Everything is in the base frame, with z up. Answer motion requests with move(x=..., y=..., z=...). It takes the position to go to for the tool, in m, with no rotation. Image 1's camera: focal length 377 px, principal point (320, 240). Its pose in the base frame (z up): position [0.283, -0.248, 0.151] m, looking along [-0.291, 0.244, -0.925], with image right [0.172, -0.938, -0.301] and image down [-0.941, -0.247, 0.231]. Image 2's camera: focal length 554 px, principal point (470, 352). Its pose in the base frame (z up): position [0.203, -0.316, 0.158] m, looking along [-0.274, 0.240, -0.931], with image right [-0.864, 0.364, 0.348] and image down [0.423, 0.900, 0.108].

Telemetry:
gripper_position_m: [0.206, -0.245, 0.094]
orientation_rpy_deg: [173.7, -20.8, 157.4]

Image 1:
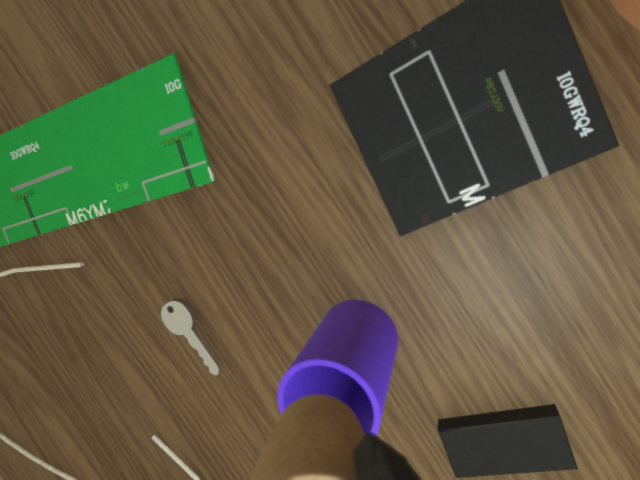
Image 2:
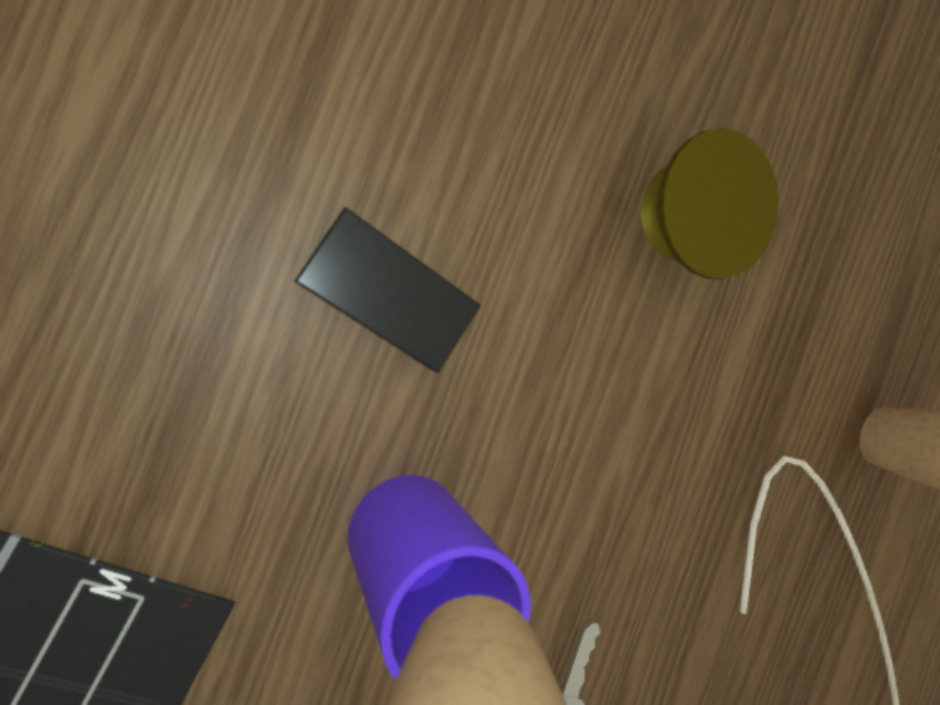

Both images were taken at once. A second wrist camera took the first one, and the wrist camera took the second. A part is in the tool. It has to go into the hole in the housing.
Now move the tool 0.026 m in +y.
move(x=0.206, y=-0.219, z=0.094)
